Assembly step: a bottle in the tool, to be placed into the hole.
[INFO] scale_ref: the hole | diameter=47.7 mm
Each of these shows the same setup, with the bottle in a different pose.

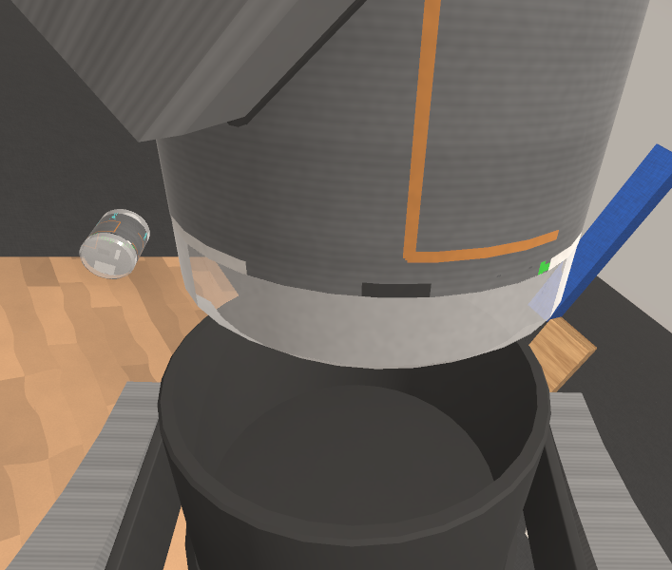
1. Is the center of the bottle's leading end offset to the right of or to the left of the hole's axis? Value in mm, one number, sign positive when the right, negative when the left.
1.5

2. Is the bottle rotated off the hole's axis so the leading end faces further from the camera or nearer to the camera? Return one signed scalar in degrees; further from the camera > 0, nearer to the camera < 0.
-1

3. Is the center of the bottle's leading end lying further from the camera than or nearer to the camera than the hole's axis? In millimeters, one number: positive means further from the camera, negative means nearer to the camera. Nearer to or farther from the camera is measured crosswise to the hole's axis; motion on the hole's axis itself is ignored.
-1.8
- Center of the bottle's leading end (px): [374, 262]

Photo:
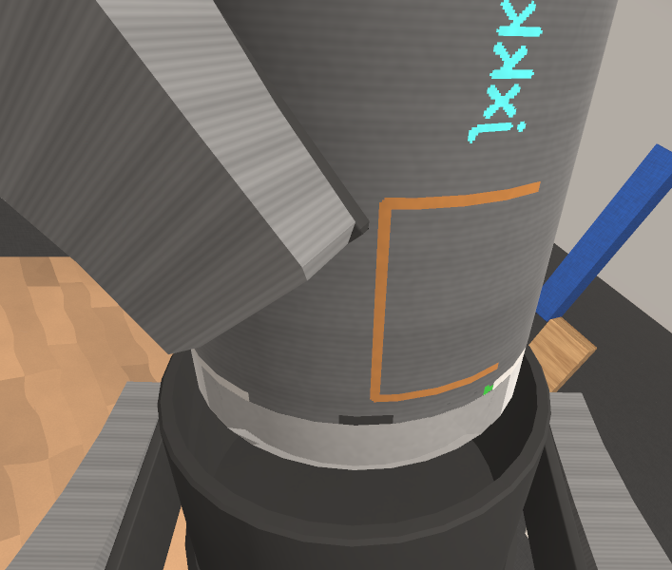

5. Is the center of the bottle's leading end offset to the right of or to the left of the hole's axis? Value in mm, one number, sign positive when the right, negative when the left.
0.0

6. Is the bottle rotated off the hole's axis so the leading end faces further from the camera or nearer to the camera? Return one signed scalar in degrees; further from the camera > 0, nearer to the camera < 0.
0

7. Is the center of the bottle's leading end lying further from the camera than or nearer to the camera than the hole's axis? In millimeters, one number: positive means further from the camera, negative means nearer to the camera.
0.0
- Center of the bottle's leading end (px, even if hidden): [359, 349]

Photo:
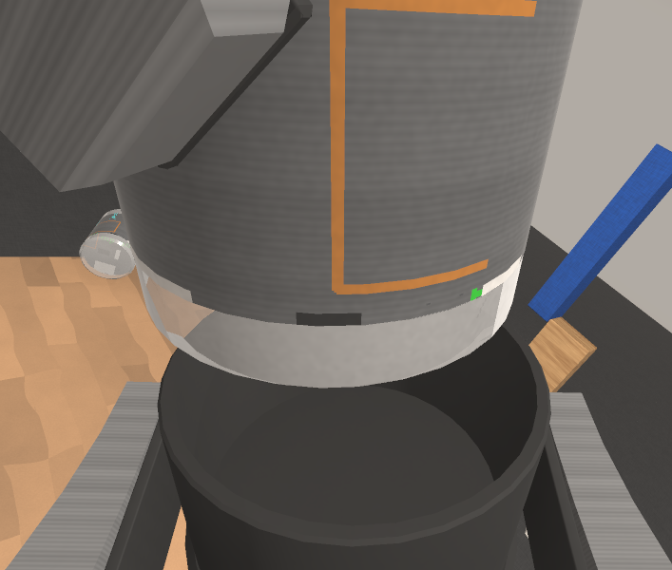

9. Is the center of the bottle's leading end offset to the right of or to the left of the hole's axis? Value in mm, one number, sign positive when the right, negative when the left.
-3.1

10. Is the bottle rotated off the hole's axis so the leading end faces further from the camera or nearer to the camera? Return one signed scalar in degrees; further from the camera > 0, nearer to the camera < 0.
0

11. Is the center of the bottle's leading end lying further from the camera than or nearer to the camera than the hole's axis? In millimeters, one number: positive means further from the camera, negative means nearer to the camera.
-0.7
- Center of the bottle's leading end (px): [335, 279]

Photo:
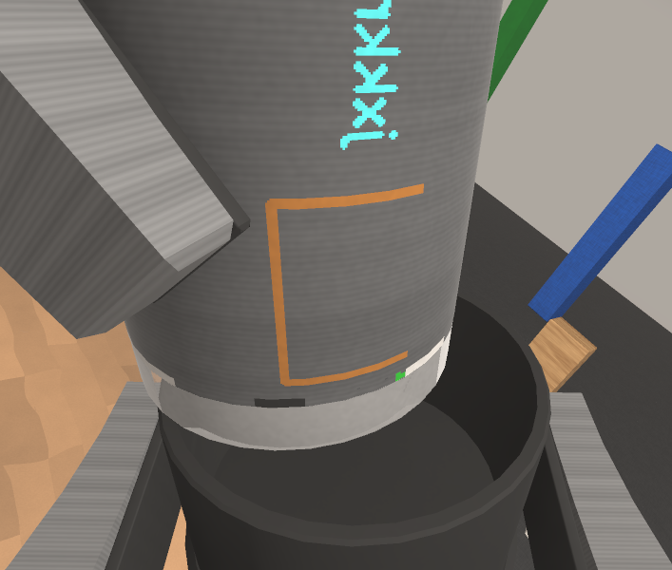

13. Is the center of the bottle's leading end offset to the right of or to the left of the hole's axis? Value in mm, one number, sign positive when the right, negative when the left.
-8.0

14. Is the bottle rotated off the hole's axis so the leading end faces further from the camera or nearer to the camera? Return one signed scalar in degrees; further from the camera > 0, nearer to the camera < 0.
0

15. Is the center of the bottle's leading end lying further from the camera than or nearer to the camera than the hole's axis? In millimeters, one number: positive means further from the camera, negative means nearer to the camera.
4.2
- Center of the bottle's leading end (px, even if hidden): [301, 341]
